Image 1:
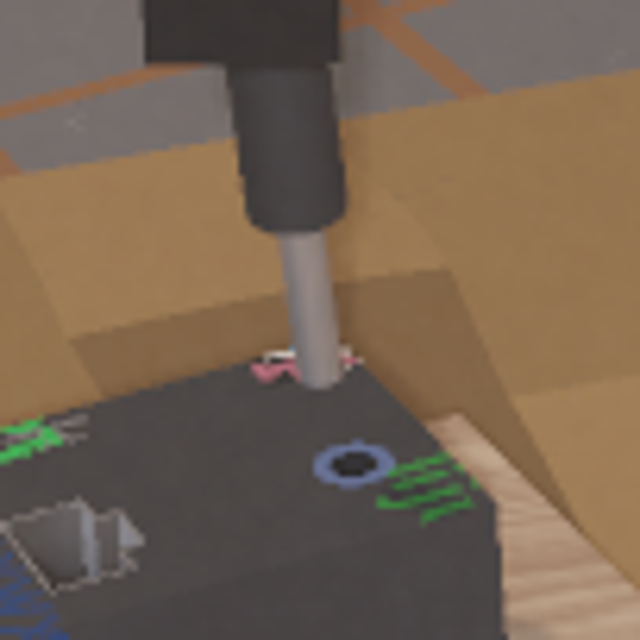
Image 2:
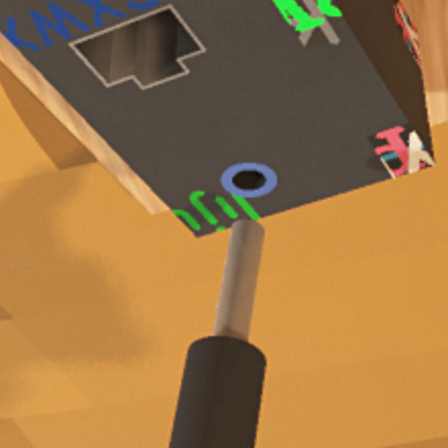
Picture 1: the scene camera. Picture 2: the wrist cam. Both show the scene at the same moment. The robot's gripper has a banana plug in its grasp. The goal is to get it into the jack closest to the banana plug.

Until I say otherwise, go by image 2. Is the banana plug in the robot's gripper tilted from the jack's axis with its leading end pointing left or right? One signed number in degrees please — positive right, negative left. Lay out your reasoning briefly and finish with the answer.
Leading end at (248, 225)
20 mm back along its center line: (224, 374)
If it were straight, that would be at (249, 378)
The difference has a component of 25.6 px left
At about 9.36 px/mm, that's 25.6 / 9.36 = 2.7 mm
Its rear end leans asin(2.7 / 20) = 8° that way, so its leading end points right
Answer: 8

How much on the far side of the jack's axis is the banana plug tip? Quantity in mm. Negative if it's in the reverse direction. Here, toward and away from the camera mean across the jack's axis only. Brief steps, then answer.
Image 2: leading end at (248, 225), jack at (249, 180)
Image 1: leading end at (321, 378), jack at (353, 464)
Let g be the gap along the axis, d the offset away from image 2's camera, and s the offset to the right in image 2
s ≈ -0.1 mm
In image 2 it looks 5.4 mm out along the axis: 0.79 g + 0.61 d = 5.4
In image 1 it looks -2.2 mm across the axis (right is positive): 1.0 d + 0.09 s = -2.2
Solving: g = 8.5 mm, d = -2.2 mm
Answer: -2.2

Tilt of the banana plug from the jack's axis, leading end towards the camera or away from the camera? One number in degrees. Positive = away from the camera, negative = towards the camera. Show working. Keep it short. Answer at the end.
If it were straight, the banana plug would be seen about 54° from end-on
It's seen about 53° from end-on
Its rear end leans 54 - 53 = 1° towards the camera, so its leading end points away from the camera
Answer: 1
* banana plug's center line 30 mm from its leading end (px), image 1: (280, 86)
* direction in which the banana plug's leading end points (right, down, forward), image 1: [0.13, 0.85, 0.51]
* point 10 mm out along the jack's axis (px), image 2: (249, 246)
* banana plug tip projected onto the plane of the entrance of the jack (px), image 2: (248, 169)
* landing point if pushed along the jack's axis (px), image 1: (328, 465)

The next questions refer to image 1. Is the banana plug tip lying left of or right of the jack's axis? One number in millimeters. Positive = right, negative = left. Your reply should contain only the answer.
-2.2

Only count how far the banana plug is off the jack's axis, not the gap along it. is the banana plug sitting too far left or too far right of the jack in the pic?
too far left
